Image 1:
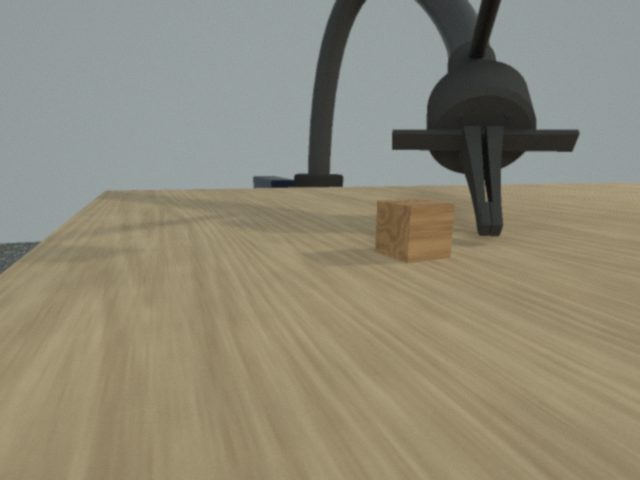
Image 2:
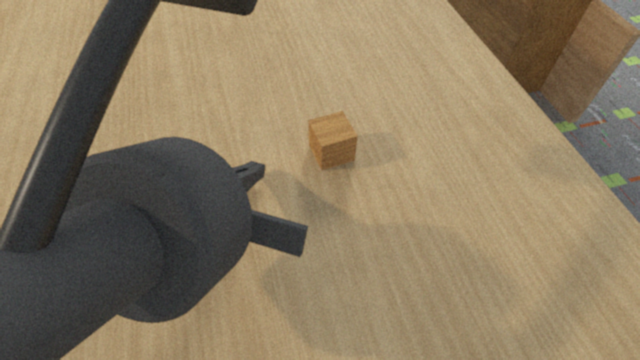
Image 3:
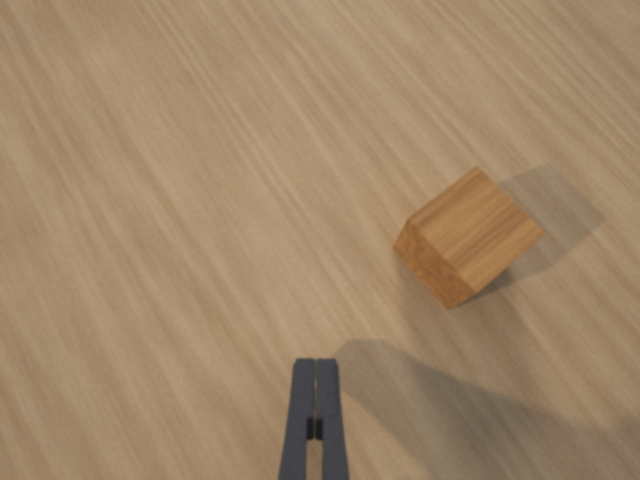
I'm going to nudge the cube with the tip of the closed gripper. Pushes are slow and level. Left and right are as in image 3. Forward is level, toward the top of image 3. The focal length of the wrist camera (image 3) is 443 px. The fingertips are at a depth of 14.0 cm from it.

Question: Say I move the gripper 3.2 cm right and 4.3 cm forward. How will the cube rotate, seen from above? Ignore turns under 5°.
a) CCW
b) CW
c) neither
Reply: b

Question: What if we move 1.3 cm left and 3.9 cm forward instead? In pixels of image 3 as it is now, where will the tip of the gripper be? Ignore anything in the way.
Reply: [277, 250]

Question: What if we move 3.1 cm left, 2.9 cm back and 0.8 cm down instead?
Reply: [216, 468]
